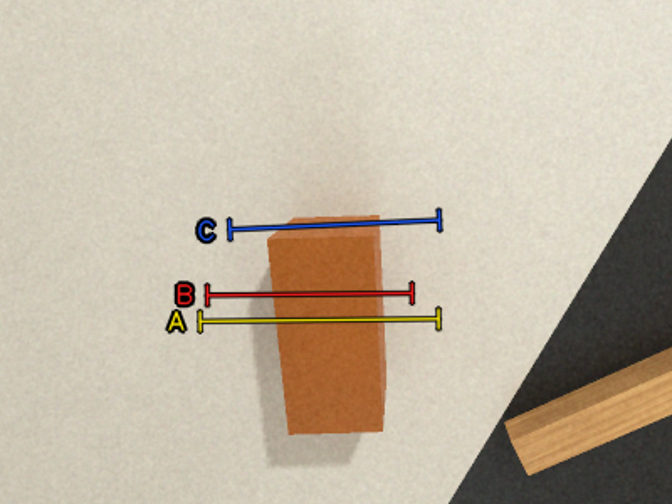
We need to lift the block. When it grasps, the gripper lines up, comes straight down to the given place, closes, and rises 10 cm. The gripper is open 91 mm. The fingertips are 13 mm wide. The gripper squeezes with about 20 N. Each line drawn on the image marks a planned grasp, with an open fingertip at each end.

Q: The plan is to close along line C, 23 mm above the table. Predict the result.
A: It's held firmly, and lifts cleanly.
